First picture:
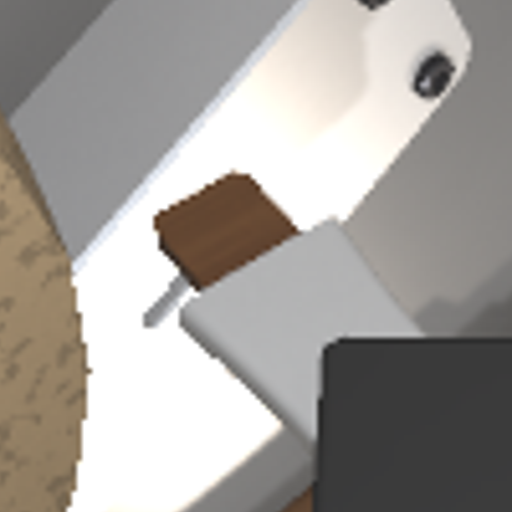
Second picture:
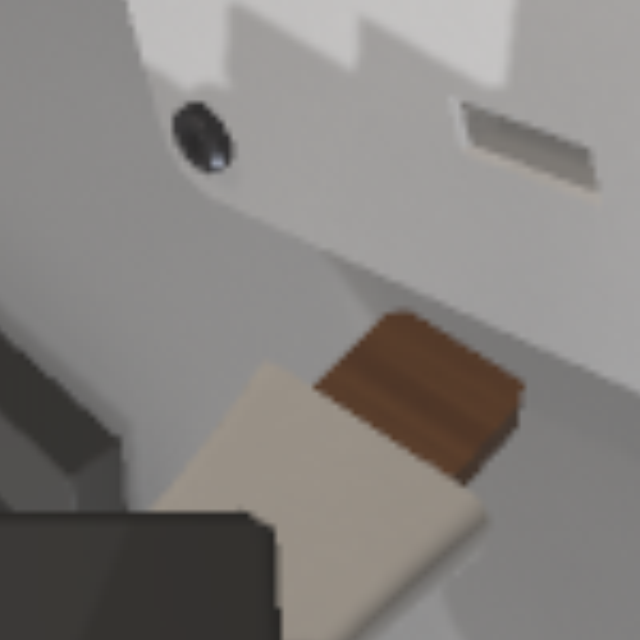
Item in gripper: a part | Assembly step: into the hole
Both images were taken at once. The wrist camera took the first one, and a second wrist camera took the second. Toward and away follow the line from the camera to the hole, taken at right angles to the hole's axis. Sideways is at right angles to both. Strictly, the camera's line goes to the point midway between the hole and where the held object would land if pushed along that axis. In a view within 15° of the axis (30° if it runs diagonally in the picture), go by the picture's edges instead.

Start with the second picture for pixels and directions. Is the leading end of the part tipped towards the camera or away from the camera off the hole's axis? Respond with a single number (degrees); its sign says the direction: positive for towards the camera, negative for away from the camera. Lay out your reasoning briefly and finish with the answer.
Leading end at [463, 356]
10 mm back along its center line: [349, 478]
If it were straight, that would be at [323, 465]
The difference has a component of 11.4 px towards the camera
At about 9.11 px/mm, that's 11.4 / 9.11 = 1.3 mm
Its rear end leans asin(1.3 / 10) = 7° that way, so its leading end points away from the camera
So: -7
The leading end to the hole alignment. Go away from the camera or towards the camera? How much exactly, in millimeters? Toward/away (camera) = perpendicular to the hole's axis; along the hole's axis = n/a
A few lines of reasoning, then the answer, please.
The second picture: leading end at [463, 356], hole at [523, 150]
The first picture: leading end at [194, 199], hole at [185, 281]
Let g be the gap along the axis, d the offset away from the second picture's camera, and s the offset downward in the second picture
s ≈ 6.2 mm
In the second picture it looks 8.7 mm out along the axis: 0.84 g + 0.55 d - 0.01 s = 8.7
In the first picture it looks -3.2 mm out along the axis: 0.87 g - 0.31 d - 0.39 s = -3.2
Solving: g = 3.1 mm, d = 11.2 mm
So: 11.2 mm towards
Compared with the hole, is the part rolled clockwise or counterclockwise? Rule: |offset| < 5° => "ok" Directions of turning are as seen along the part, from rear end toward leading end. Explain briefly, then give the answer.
Across its leading end, its midline runs from [405, 320] to [522, 394]
Matched to the hole, that would run from [407, 340] to [520, 373]
So it's rolled about 22° clockwise
So: clockwise
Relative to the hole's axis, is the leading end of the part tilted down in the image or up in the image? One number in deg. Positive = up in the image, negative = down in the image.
7
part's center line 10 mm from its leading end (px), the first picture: [274, 290]
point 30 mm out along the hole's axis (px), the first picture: [475, 501]
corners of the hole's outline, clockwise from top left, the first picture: [214, 233], [226, 245], [155, 329], [143, 318]
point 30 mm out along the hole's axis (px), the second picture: [53, 493]
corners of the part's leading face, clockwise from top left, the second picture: [407, 308], [524, 381], [519, 406], [404, 332]
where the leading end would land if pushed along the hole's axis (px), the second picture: [504, 324]
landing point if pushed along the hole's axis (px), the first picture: [165, 177]
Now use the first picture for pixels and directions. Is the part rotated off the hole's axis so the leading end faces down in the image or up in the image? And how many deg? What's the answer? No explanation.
10° up
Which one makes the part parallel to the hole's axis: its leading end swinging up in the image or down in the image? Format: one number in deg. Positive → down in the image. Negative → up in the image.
10
